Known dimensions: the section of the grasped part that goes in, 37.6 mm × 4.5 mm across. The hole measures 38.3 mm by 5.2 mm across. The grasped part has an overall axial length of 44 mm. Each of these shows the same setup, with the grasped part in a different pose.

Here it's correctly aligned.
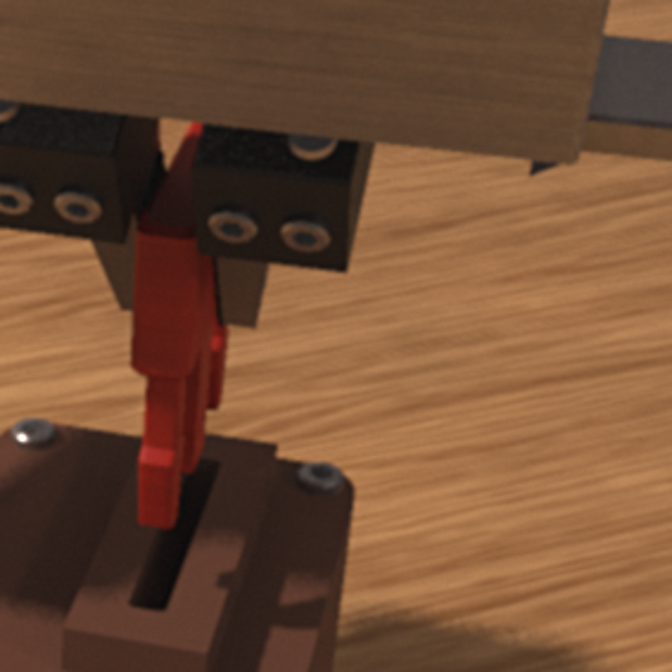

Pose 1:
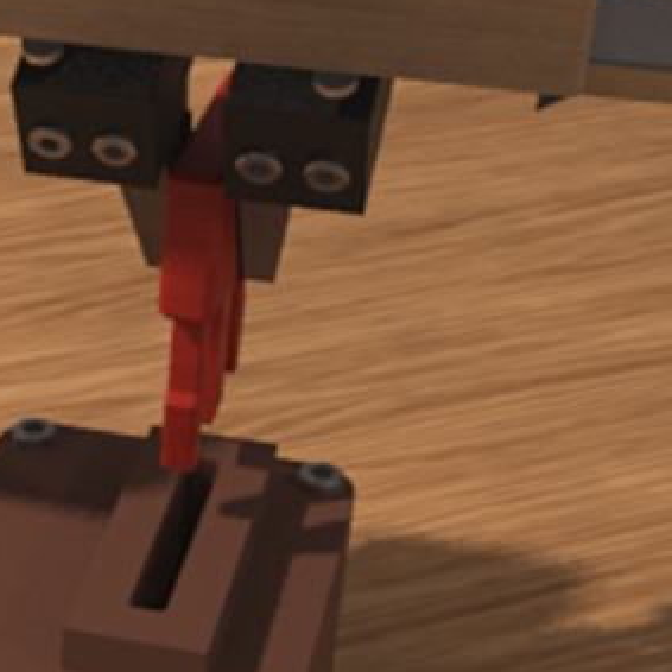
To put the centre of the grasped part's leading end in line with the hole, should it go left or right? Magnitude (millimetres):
Left, 2.3 mm

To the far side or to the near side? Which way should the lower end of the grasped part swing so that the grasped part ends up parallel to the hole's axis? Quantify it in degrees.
Far side, 3°

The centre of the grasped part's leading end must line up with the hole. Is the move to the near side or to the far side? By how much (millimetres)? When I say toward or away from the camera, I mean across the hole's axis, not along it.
Near side, 17.7 mm

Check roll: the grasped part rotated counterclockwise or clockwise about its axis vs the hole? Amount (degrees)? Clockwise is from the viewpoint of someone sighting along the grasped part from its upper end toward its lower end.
0°

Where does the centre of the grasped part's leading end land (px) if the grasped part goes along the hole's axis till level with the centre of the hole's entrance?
(197, 461)

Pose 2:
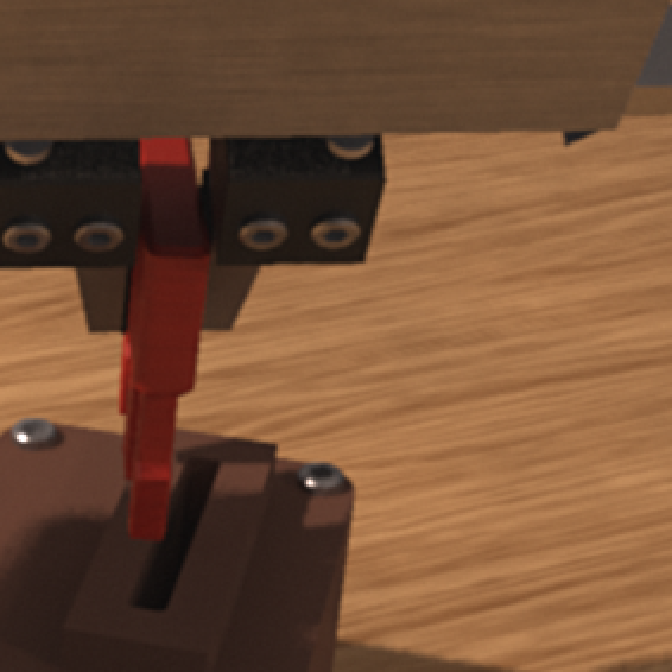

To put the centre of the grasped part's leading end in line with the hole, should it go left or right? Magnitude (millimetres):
Right, 5.6 mm

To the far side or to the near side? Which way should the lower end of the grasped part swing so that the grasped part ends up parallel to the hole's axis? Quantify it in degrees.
0°

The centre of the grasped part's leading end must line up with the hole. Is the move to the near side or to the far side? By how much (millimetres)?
Near side, 1.0 mm

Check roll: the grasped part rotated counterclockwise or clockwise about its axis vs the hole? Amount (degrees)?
Counterclockwise, 16°

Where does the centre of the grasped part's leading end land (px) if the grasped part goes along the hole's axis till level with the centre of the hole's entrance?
(136, 523)

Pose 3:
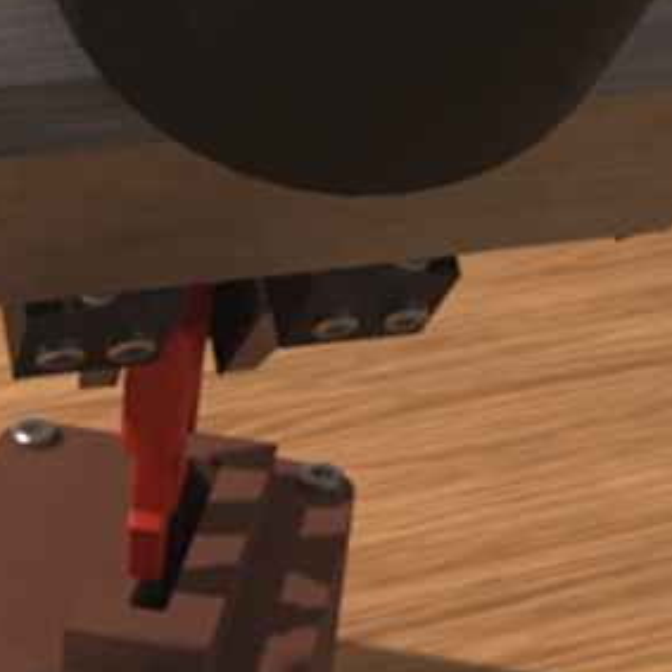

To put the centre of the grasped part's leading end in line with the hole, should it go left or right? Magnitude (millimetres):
Right, 2.2 mm

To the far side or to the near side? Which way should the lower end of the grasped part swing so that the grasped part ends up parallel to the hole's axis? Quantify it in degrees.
Near side, 9°

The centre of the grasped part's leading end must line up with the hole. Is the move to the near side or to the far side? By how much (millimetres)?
Near side, 1.6 mm

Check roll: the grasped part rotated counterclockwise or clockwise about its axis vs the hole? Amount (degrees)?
Counterclockwise, 4°

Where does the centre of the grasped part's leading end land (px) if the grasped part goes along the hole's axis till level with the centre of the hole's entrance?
(161, 522)

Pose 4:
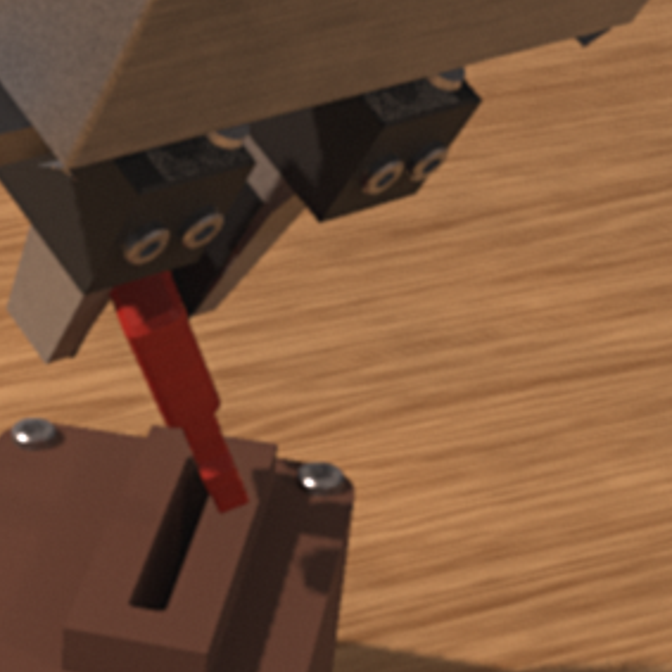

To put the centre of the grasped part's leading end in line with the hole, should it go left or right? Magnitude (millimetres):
Left, 2.1 mm

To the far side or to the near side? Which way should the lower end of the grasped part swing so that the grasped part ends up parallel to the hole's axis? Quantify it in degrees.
Near side, 22°

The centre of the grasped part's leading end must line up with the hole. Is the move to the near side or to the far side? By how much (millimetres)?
Near side, 10.0 mm

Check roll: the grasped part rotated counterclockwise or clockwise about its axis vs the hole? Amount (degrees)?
Counterclockwise, 26°

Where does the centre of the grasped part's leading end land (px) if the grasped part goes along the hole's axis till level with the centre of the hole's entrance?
(194, 491)

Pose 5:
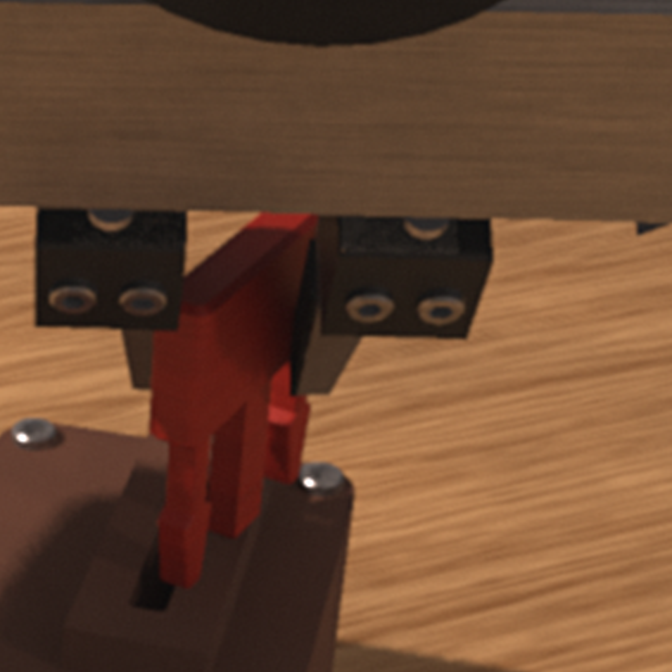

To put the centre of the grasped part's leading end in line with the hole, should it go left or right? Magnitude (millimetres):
Left, 7.6 mm

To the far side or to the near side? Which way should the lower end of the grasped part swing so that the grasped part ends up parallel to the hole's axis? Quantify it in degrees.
0°

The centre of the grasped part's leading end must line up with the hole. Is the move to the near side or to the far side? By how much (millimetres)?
Near side, 2.2 mm

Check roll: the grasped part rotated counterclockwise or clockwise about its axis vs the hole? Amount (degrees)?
Clockwise, 17°

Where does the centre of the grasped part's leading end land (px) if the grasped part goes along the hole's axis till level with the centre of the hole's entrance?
(232, 524)

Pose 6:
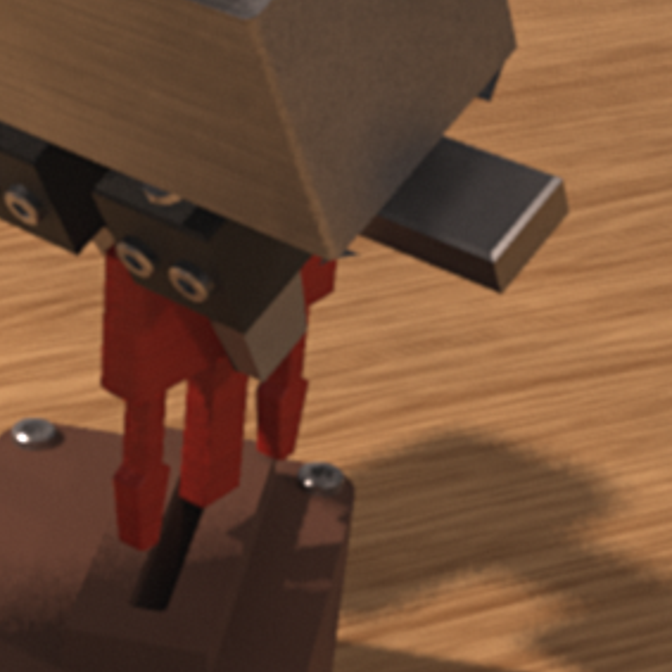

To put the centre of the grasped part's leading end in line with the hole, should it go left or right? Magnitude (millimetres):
Left, 4.0 mm

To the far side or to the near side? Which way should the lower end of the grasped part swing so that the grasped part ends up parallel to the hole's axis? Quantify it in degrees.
0°

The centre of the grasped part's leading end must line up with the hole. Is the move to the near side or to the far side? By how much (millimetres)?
Far side, 0.6 mm

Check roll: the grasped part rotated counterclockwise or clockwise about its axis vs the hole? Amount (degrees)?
Clockwise, 27°

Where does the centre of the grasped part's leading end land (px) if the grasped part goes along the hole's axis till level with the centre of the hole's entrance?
(206, 534)

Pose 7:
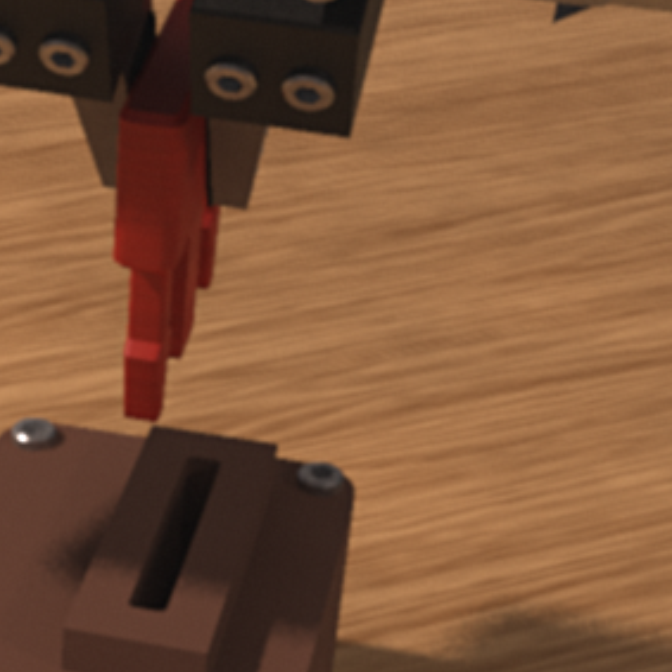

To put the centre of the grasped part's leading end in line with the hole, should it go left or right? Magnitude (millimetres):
Right, 2.5 mm

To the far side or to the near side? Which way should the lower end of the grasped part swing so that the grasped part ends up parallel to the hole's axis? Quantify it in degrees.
Near side, 6°

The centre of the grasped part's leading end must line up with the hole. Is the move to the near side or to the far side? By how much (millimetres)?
Far side, 2.1 mm

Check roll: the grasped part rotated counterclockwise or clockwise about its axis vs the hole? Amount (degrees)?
0°

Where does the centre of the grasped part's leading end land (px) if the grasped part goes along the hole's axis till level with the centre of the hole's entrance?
(158, 537)
